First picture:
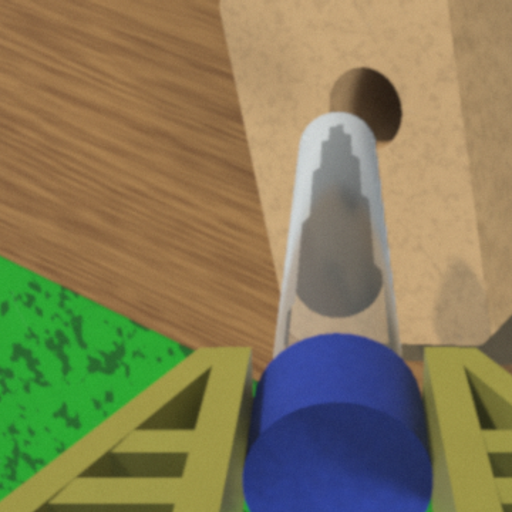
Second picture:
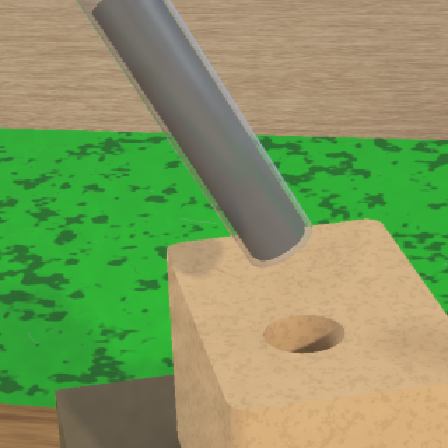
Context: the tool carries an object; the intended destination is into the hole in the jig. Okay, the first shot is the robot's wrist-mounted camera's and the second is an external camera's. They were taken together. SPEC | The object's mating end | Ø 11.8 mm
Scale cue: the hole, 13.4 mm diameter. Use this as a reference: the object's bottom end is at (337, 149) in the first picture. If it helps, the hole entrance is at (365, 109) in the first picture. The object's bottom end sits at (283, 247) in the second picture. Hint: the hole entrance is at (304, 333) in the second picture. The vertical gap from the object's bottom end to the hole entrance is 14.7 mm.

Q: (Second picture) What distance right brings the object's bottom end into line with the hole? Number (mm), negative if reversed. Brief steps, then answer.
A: Tip at (283, 247), hole at (304, 333)
Gap along the axis ≈ 14.7 mm
Pushed straight in, it lands at (284, 327)
Its miss has a component of 19.1 px left
Scale that way ≈ 6.05 px/mm
Offset = 19.1 / 6.05 = 3.2 mm
Answer: 3.2

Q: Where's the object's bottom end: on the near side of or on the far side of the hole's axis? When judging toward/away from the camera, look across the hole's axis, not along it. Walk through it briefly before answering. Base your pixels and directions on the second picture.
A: The second picture: tip at (283, 247), hole at (304, 333)
The first picture: tip at (337, 149), hole at (365, 109)
Let g be the gap along the axis, d the offset away from the second picture's camera, and s the offset to the right in the second picture
s ≈ -3.2 mm
In the second picture it looks 14.1 mm out along the axis: 0.88 g + 0.47 d = 14.1
In the first picture it looks 3.7 mm across the axis (down is positive): 0.88 d - 0.48 s = 3.7
Solving: g = 14.7 mm, d = 2.5 mm
Answer: far side

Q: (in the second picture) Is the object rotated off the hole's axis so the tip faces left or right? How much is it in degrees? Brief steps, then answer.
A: Tip at (283, 247)
30 mm back along its center line: (185, 97)
If it were straight, that would be at (279, 69)
The difference has a component of 94.5 px left
At about 6.5 px/mm, that's 94.5 / 6.5 = 14.5 mm
Its rear end leans asin(14.5 / 30) = 29° that way, so its tip points right
Answer: 29 degrees right

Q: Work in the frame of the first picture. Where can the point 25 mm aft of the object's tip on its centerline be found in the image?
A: (337, 203)

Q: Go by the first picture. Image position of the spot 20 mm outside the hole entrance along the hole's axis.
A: (301, 138)

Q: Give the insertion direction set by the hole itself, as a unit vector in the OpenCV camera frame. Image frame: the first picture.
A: [0.48, -0.42, 0.77]

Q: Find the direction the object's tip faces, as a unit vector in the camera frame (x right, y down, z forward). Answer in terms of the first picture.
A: [0.00, -0.48, 0.88]

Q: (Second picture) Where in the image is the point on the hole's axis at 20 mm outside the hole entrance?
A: (302, 223)

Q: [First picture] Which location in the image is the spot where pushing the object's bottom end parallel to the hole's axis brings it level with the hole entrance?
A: (381, 127)
